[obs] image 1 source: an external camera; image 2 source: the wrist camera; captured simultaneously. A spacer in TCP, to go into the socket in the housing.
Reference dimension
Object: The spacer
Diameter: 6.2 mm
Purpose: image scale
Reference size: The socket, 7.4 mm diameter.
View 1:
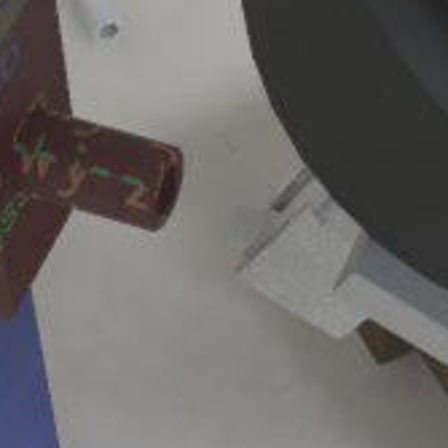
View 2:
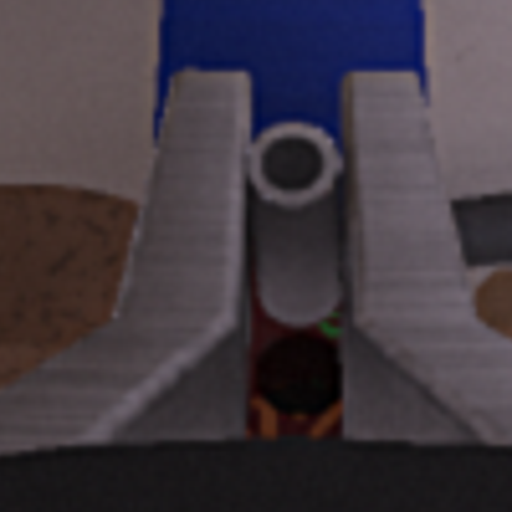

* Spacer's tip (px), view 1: (235, 223)
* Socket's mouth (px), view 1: (167, 189)
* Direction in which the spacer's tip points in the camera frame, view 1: [-0.95, -0.24, 0.20]
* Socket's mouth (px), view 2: (301, 374)
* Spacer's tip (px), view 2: (299, 287)
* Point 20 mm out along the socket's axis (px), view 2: (302, 277)
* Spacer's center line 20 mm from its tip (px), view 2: (293, 176)
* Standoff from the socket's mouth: 10 mm
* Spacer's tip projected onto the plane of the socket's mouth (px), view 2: (299, 334)
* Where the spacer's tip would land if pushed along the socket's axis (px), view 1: (169, 204)
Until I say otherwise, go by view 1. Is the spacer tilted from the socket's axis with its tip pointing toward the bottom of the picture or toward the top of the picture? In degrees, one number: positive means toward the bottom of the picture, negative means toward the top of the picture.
+2
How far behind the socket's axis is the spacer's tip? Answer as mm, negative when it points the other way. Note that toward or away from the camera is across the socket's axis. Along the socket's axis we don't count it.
+3
